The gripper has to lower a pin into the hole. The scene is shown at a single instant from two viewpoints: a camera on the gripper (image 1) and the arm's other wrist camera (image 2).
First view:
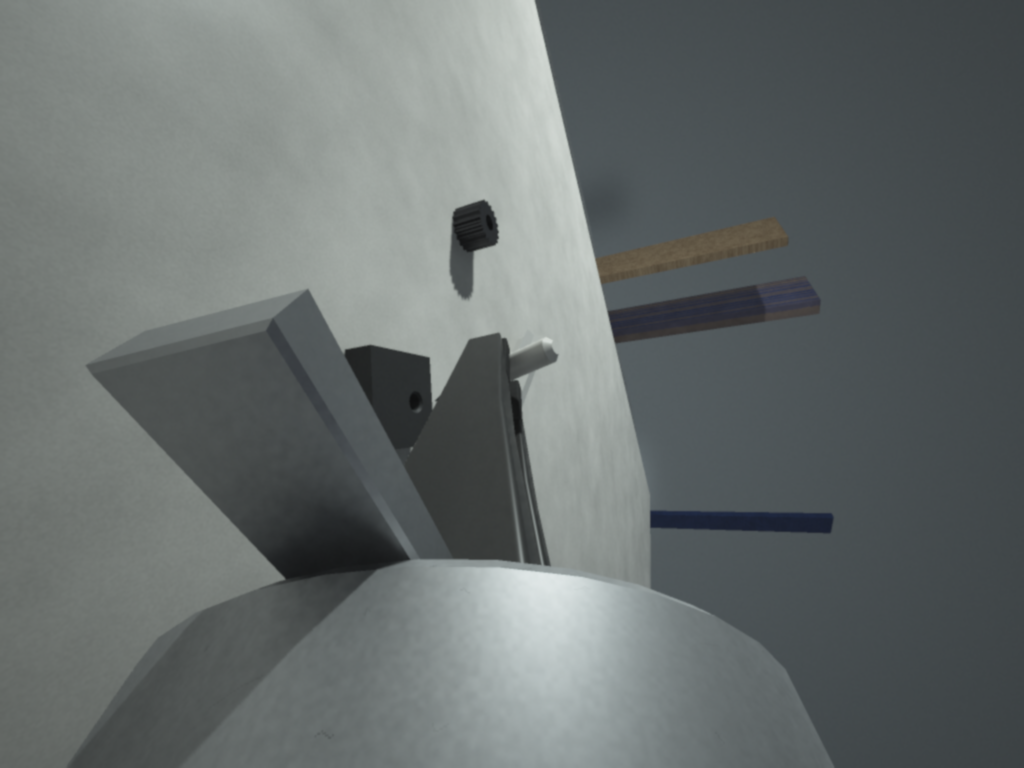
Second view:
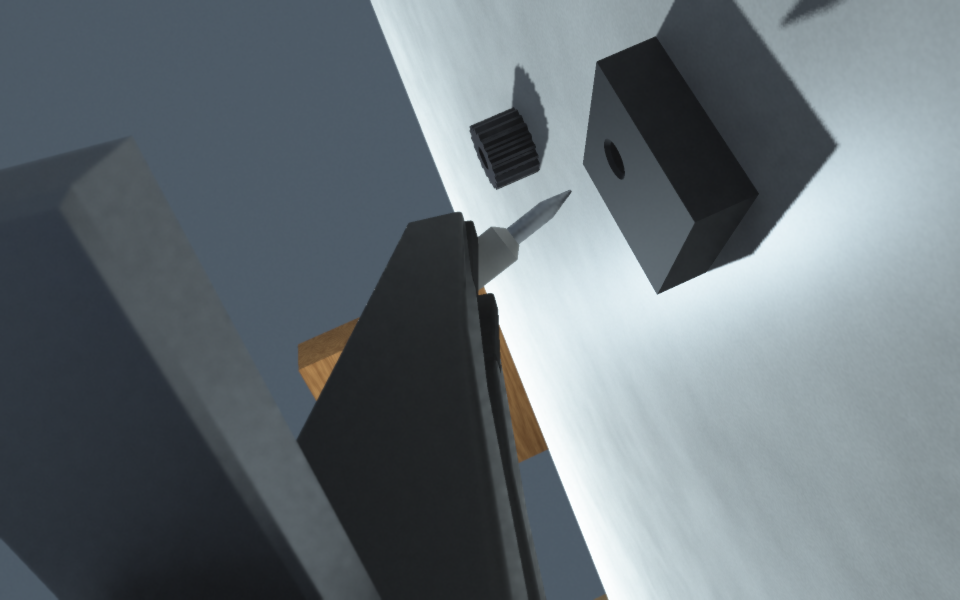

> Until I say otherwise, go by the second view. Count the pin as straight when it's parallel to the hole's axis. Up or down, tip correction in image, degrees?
Down 14.7°

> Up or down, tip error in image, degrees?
Up 14.7°

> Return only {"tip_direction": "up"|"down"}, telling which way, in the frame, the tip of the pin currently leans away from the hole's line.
{"tip_direction": "up"}

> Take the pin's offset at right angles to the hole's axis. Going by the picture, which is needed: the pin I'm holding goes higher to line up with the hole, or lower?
higher

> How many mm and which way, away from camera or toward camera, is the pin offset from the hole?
1.6 mm toward the camera.

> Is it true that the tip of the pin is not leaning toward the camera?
No

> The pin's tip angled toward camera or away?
toward
